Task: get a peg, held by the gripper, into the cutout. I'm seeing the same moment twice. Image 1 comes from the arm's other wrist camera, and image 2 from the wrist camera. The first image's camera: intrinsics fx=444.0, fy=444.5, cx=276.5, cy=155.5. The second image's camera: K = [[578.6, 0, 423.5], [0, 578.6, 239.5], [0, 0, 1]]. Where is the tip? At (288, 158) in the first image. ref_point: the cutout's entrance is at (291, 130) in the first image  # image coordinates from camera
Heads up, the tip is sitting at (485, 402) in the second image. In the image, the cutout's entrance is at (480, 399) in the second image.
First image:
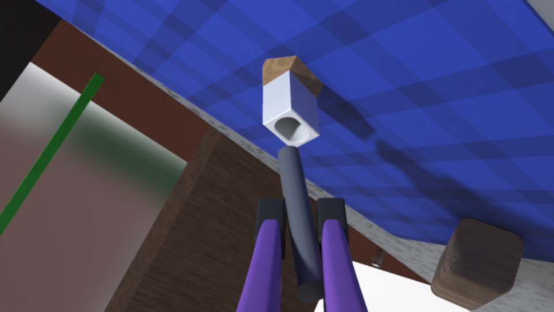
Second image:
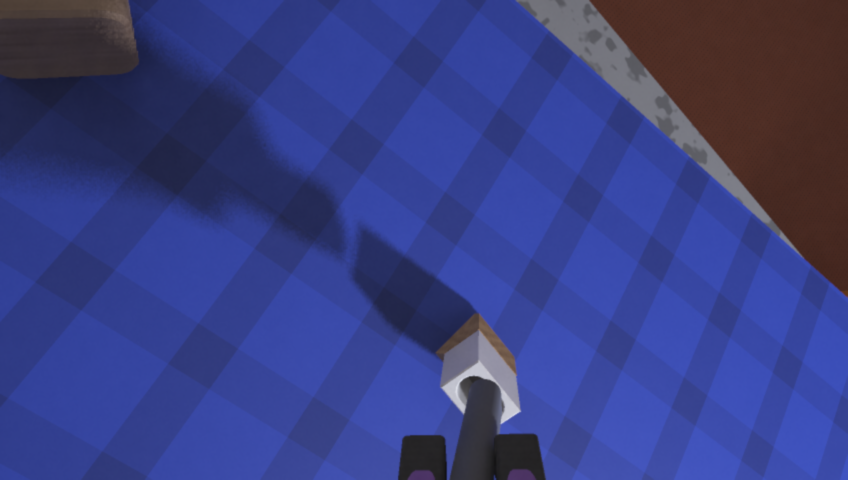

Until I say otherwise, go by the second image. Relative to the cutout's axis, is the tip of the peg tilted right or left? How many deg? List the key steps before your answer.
Tip at (485, 402)
20 mm back along its center line: (477, 453)
If it were straight, that would be at (486, 449)
The difference has a component of 9.4 px left
At about 4.73 px/mm, that's 9.4 / 4.73 = 2.0 mm
Its rear end leans asin(2.0 / 20) = 6° that way, so its tip points right
Answer: 6 degrees right
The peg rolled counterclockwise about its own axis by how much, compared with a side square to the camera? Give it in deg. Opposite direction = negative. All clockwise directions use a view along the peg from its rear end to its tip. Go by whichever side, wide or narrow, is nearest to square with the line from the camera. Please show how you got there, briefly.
Across its tip, its midline runs from (469, 401) to (501, 403)
Square to the camera, that would run from (469, 399) to (501, 406)
So it's rolled about 10° counterclockwise
Answer: 10
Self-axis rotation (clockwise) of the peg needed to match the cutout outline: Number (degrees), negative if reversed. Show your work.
Across its tip, its midline runs from (469, 401) to (501, 403)
Matched to the cutout, that would run from (473, 410) to (498, 395)
So it's rolled about 36° clockwise
Answer: -36
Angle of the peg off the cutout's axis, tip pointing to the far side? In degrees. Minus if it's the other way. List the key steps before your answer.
If it were straight, the peg would be seen about 29° from end-on
It's seen about 32° from end-on
Its rear end leans 32 - 29 = 3° to the far side, so its tip points to the near side
Answer: -3
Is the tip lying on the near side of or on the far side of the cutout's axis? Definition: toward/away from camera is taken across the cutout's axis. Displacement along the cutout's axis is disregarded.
Near side
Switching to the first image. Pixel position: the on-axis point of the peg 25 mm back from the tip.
(298, 214)
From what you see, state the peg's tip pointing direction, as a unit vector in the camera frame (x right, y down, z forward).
[-0.11, -0.72, 0.69]
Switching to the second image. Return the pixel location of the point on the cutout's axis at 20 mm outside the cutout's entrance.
(480, 442)
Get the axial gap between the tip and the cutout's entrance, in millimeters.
9.7
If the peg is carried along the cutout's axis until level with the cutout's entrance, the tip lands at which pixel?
(485, 384)
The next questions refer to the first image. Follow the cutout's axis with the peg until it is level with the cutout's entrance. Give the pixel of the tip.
(288, 138)
